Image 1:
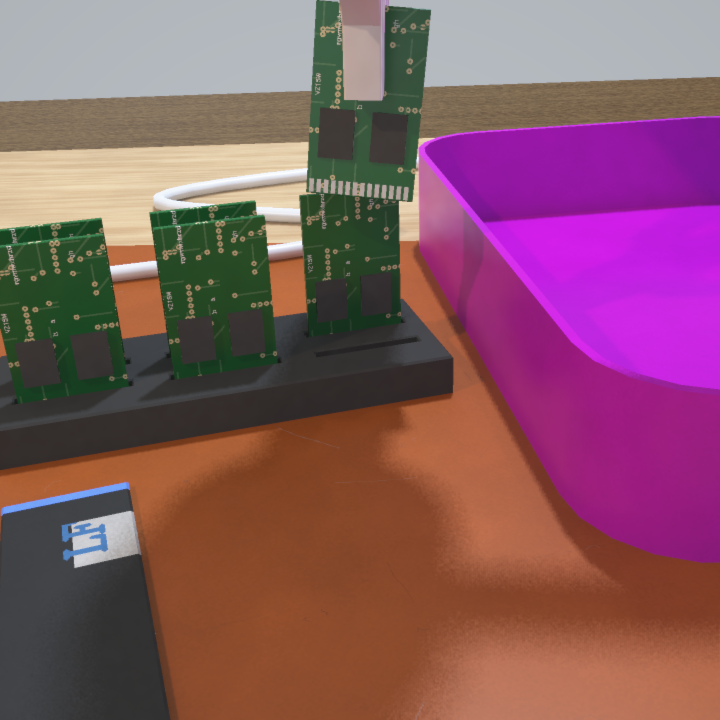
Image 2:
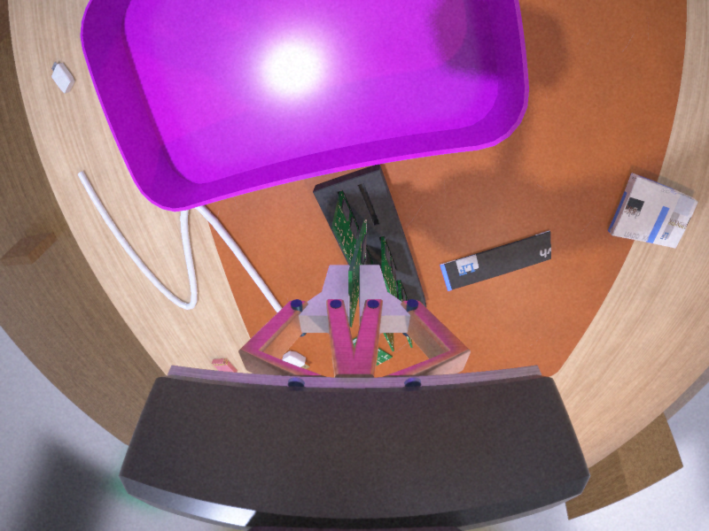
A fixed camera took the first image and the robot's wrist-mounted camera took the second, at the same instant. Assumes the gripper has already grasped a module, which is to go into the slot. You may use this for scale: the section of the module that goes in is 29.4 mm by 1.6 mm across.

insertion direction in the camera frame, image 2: [0.05, -0.61, 0.79]
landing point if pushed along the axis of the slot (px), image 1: [364, 343]
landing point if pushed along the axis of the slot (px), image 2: [366, 206]
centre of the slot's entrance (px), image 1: [367, 345]
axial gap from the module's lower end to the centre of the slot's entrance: 44.8 mm
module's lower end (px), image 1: [359, 196]
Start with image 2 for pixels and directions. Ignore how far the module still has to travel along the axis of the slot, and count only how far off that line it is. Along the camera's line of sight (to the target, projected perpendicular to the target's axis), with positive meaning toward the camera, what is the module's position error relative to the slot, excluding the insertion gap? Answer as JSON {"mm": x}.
{"mm": -1.1}
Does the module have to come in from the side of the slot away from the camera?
Yes
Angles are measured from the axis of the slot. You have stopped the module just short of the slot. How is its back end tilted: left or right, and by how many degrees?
Left, 5°
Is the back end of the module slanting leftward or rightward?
It slants leftward.
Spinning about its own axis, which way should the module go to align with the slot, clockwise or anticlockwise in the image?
It should go anticlockwise.
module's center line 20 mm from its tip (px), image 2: [359, 263]
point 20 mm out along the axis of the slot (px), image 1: [365, 282]
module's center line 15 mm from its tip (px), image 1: [363, 141]
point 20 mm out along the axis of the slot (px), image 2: [368, 220]
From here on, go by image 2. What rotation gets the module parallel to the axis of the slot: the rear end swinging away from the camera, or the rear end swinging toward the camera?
away
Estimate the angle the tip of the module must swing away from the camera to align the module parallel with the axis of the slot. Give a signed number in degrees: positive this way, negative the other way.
-6
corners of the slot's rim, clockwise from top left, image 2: [357, 185], [363, 183], [379, 223], [374, 225]
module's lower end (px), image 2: [364, 244]
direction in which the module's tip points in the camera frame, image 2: [0.15, -0.52, 0.84]
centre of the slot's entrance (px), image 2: [369, 205]
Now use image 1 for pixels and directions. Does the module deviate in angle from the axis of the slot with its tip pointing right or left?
left
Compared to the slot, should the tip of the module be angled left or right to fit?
Right.
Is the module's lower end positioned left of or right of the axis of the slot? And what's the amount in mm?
left, 0.9 mm
